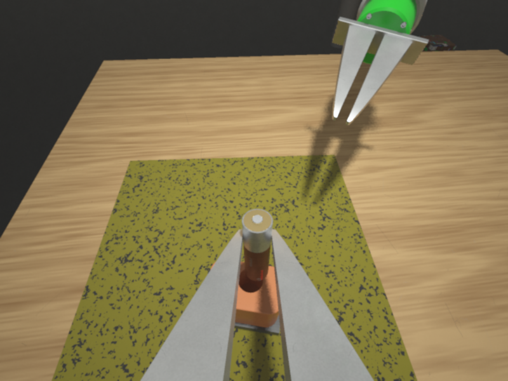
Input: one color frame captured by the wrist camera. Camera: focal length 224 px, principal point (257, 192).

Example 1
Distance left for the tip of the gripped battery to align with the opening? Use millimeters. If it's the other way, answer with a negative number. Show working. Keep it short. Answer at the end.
Tip at (256, 269), opening at (250, 279)
Gap along the axis ≈ 12.8 mm
Pushed straight in, it lands at (256, 276)
Its miss has a component of 5.0 px right
Scale that way ≈ 1.08 px/mm
Offset = 5.0 / 1.08 = 4.6 mm
Final answer: 4.6

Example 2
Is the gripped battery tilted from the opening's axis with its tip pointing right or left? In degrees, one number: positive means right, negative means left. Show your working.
Tip at (256, 269)
50 mm back along its center line: (257, 237)
If it were straight, that would be at (259, 237)
The difference has a component of 2.7 px left
At about 1.36 px/mm, that's 2.7 / 1.36 = 2.0 mm
Its rear end leans asin(2.0 / 50) = 2° that way, so its tip points right
Final answer: 2

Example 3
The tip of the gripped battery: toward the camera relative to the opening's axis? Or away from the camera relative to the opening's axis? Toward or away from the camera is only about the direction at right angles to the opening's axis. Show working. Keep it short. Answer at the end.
Tip at (256, 269), opening at (250, 279)
Gap along the axis ≈ 12.8 mm
Pushed straight in, it lands at (256, 276)
Its miss has a component of 4.2 px away from the camera
Scale that way ≈ 1.05 px/mm
Offset = 4.2 / 1.05 = 4.0 mm
Final answer: Away

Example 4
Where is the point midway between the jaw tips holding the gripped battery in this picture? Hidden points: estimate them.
(257, 231)

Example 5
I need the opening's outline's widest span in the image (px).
25

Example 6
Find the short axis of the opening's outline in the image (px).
25

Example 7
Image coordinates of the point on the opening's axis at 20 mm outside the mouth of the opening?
(251, 269)

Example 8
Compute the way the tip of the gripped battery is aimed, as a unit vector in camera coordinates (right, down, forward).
[-0.01, 0.72, 0.70]

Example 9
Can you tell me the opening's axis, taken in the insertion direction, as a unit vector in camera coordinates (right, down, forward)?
[-0.05, 0.71, 0.70]

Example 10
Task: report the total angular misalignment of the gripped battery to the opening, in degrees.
2
